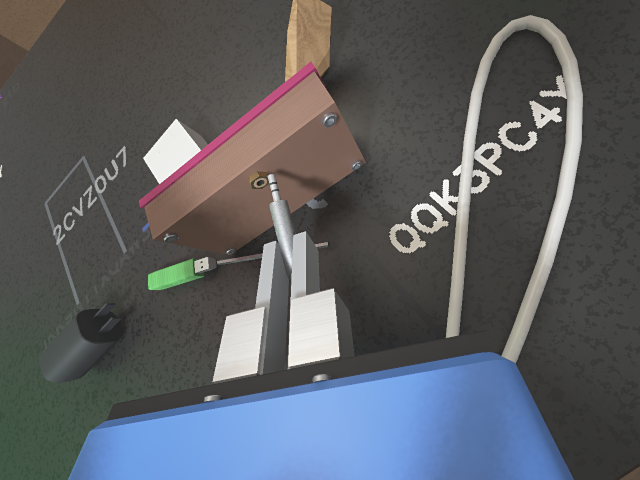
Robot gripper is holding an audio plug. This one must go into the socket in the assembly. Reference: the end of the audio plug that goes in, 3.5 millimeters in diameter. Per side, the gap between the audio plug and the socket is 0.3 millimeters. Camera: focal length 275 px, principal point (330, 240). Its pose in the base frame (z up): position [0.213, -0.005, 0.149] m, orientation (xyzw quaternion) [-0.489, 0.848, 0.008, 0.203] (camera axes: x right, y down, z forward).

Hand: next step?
Tilt the audio plug's rear end 11 deg to the right and 14 deg toward the viewer, pivoting on its tip. Shift the audio plug 6 mm to the left and 3 mm away from the viewer. Then guide it straight in.
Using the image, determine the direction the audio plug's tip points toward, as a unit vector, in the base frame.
[0.95, -0.26, 0.17]
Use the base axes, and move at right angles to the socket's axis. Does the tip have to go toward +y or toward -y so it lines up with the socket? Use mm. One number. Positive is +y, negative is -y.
7
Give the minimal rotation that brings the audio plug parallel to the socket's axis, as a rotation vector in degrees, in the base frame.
[0, 10, 15]
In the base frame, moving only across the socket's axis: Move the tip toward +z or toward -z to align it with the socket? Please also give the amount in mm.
-z, 1 mm
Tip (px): (271, 174)
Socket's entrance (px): (260, 182)
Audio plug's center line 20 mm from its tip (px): (281, 215)
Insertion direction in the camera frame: [-0.44, -0.83, 0.34]
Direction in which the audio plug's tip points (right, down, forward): [-0.26, -0.96, 0.11]
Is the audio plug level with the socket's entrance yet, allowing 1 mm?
Yes
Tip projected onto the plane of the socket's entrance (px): (270, 174)
